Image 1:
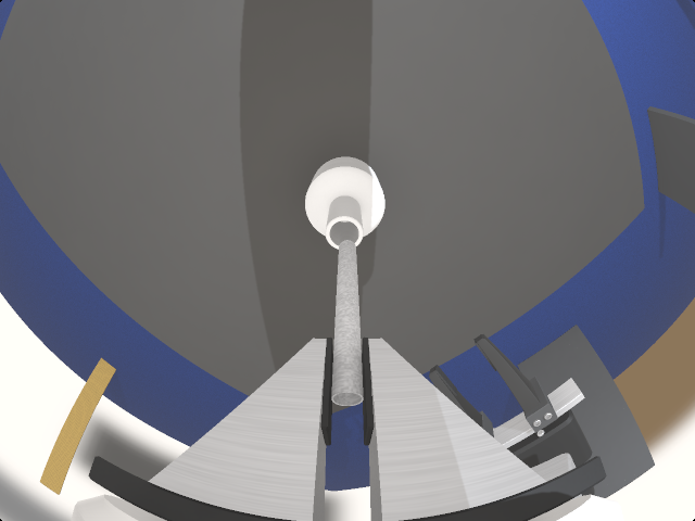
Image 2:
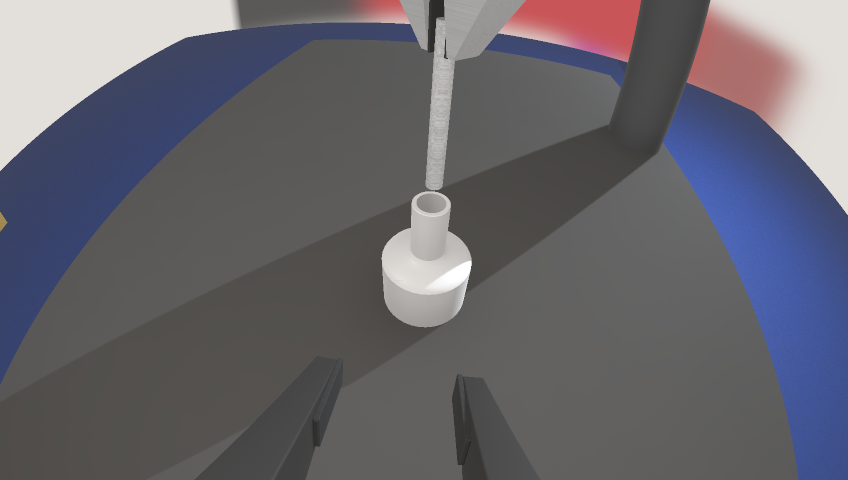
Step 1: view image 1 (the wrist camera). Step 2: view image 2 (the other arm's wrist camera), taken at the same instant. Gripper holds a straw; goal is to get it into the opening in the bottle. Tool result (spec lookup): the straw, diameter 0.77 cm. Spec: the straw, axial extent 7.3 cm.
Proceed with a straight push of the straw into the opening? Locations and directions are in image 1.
Yes. It's lined up and straight, so push it straight in.
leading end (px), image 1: (347, 247)
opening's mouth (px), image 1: (344, 234)
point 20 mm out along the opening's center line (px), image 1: (343, 255)
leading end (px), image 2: (434, 184)
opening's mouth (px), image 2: (431, 202)
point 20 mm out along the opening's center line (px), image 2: (434, 168)
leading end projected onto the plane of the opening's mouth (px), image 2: (432, 205)
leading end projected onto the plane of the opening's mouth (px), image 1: (347, 235)
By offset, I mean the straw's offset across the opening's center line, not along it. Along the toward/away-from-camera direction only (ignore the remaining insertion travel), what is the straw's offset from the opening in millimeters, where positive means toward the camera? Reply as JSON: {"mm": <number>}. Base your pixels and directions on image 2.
{"mm": 1.6}
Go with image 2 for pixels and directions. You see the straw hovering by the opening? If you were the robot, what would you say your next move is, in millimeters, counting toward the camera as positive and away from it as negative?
-1.6 mm
